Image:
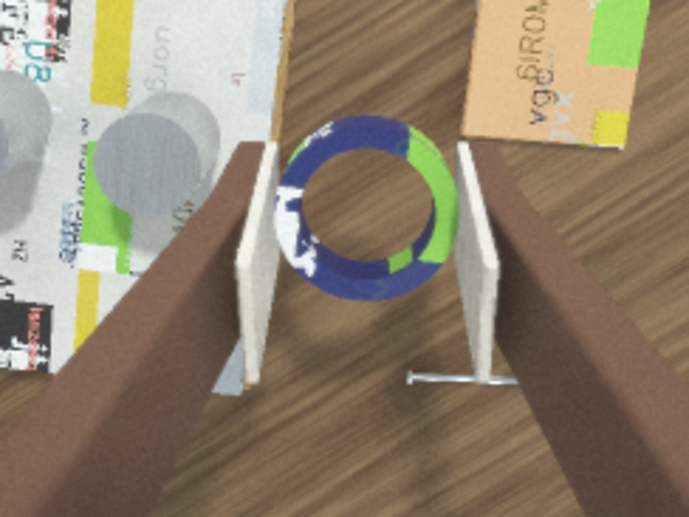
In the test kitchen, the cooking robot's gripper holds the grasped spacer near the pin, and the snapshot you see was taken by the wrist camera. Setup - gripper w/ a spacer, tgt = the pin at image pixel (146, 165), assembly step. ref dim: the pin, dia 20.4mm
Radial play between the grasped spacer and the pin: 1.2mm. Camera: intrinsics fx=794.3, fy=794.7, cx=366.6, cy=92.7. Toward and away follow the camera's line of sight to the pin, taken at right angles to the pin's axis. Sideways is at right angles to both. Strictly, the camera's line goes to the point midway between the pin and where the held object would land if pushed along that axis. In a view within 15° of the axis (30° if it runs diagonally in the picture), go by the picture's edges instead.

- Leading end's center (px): (367, 199)
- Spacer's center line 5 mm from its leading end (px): (367, 209)
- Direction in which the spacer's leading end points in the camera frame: [0.00, -0.20, 0.98]
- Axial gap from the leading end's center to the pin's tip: 1.26 cm
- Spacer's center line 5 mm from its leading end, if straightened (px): (367, 209)
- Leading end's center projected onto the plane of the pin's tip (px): (367, 178)
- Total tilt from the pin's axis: 0 degrees
